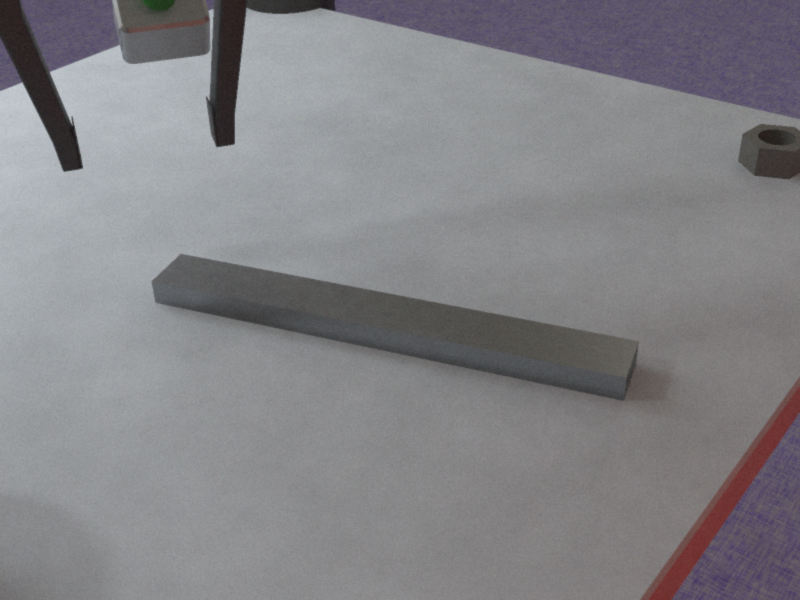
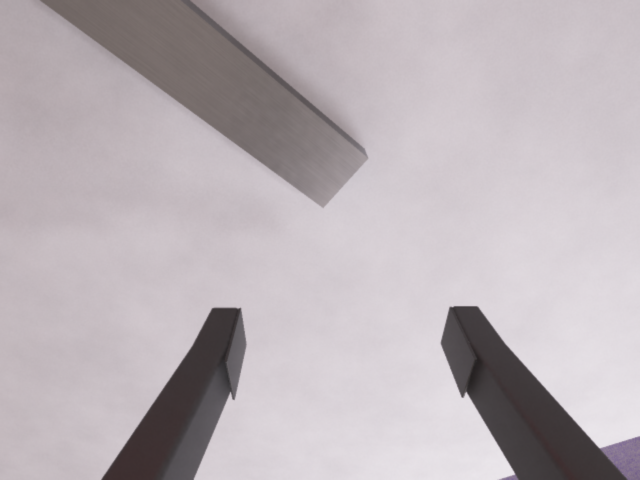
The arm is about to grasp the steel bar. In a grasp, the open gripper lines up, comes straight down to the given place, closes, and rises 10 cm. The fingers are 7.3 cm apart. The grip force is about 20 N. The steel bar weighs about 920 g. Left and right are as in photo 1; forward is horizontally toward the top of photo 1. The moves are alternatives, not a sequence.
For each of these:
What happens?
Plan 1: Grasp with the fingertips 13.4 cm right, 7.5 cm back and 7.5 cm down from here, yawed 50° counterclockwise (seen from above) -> A finger hits the table on the way in.
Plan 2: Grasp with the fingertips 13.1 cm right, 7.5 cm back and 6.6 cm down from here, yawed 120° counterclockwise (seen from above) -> A finger hits the steel bar on the way in.
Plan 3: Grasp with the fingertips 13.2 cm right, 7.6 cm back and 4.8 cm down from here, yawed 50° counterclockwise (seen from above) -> The fingers miss it, and close on air.
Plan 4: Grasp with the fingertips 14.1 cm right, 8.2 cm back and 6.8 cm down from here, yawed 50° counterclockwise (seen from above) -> It's held firmly, and lifts cleanly.
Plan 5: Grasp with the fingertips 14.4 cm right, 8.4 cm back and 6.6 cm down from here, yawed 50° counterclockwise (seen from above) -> It's held firmly, and lifts cleanly.
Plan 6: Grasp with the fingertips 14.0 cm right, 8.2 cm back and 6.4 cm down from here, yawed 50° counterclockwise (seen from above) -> It's held firmly, and lifts cleanly.
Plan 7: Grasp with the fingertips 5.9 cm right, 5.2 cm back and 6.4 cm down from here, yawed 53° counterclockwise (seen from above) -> It swings in the fingers, since they grip too far from its center of mass.
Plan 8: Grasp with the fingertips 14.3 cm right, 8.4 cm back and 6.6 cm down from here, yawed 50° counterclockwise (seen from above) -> It's held firmly, and lifts cleanly.
